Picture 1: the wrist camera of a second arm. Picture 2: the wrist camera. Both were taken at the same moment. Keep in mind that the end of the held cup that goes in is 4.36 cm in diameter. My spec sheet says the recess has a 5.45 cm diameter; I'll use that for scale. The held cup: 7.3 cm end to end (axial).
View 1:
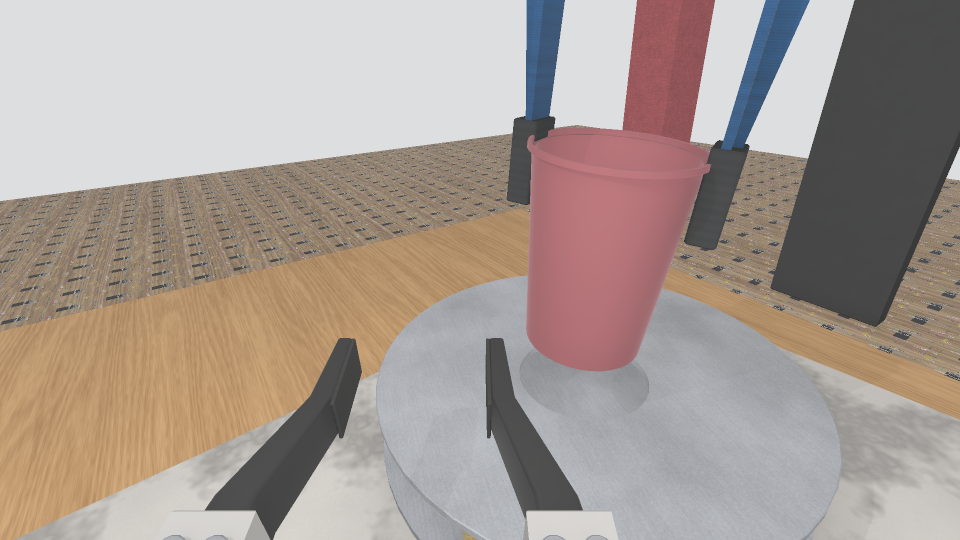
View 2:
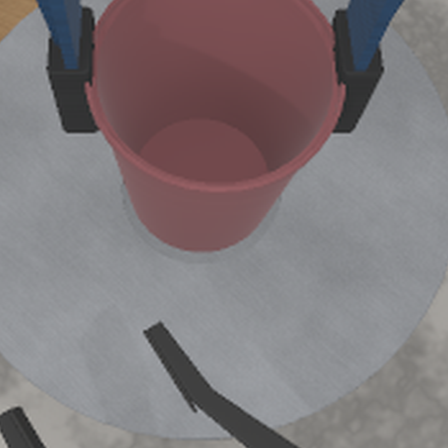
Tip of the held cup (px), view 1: (581, 333)
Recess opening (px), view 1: (582, 374)
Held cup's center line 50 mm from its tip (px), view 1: (604, 214)
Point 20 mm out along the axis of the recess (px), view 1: (586, 335)
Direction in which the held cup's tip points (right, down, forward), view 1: [-0.04, 0.88, 0.48]
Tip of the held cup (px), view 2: (200, 182)
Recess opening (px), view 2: (201, 186)
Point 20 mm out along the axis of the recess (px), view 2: (199, 164)
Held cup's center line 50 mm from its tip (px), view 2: (210, 112)
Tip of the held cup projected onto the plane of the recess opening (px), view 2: (203, 209)
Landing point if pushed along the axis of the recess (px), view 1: (576, 386)
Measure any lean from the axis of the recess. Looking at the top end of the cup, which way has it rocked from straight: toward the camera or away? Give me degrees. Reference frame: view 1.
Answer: Toward the camera, 2°
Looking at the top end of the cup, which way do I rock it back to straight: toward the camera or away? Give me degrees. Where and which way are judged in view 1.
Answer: Away from the camera, 2°
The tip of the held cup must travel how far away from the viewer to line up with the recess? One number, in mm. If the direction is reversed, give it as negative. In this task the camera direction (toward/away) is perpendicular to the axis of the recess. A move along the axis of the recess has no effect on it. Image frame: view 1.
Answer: 8.2
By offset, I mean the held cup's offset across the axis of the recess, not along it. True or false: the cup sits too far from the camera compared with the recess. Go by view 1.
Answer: False
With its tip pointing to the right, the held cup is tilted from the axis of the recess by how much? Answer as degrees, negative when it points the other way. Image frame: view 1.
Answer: -4
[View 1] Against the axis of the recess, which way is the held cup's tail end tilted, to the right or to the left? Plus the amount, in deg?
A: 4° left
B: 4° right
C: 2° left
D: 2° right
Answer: B
